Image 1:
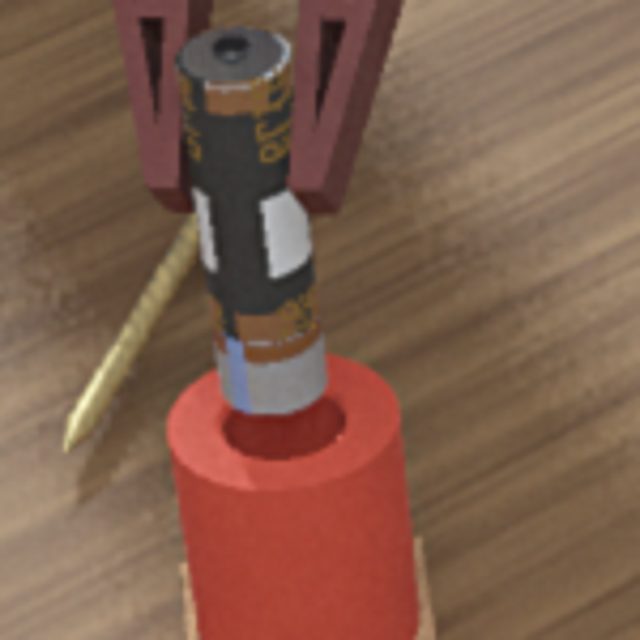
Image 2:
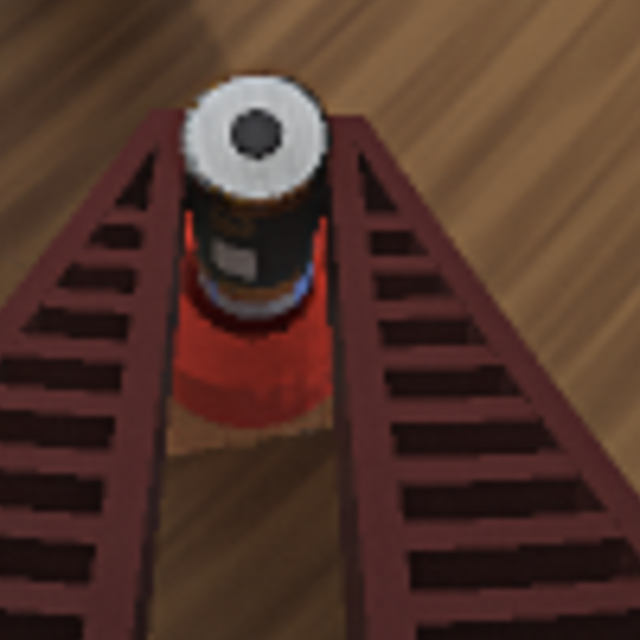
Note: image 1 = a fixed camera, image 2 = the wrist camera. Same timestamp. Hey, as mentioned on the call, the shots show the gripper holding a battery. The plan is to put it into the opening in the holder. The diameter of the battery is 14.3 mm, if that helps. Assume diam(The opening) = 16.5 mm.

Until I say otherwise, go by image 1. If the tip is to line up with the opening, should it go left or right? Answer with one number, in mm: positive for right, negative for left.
+1
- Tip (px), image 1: (274,385)
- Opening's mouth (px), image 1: (283,419)
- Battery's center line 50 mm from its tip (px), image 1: (231,54)
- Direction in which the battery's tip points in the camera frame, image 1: [0.05, 0.70, 0.72]
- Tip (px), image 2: (254,265)
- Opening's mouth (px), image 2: (249,275)
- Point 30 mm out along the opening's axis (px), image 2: (249,210)
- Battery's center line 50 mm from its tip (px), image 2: (256,136)
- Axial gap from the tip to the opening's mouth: 6 mm
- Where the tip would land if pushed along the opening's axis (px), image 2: (254,276)
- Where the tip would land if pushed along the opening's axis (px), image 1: (278,419)
